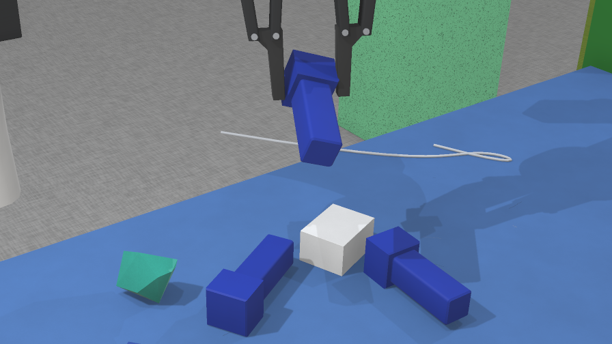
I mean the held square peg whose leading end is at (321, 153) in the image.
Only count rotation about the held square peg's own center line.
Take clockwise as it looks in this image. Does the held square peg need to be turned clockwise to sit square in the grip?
No
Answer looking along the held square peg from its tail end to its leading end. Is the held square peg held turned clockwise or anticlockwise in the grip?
Anticlockwise
